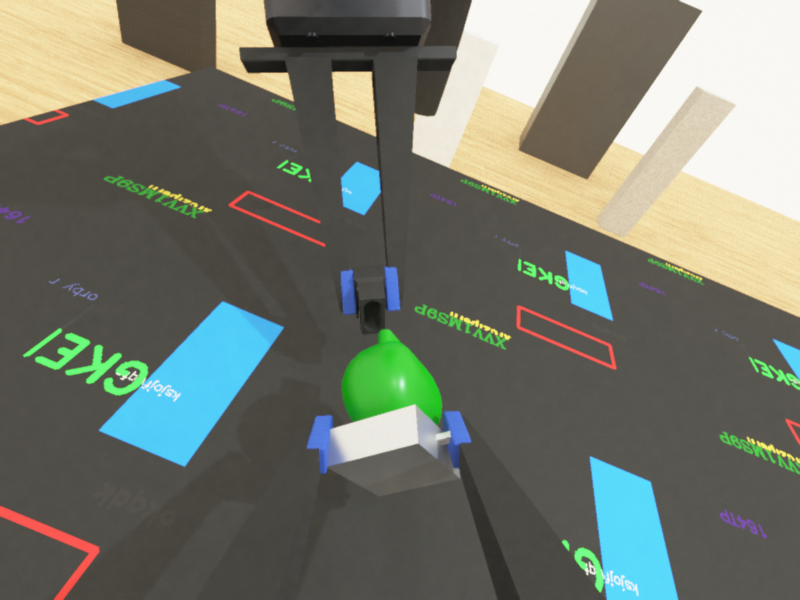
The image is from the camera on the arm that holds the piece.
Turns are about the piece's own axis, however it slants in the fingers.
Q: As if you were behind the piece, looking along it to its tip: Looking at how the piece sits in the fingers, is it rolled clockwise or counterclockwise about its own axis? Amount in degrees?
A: Counterclockwise, 29 degrees
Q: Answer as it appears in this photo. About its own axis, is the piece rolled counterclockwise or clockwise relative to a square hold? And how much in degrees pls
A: Counterclockwise, 29 degrees
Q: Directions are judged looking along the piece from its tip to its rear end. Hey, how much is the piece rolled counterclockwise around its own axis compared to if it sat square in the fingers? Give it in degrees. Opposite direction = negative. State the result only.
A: -29
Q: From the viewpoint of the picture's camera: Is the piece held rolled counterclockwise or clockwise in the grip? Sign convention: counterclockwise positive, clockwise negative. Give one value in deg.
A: +29
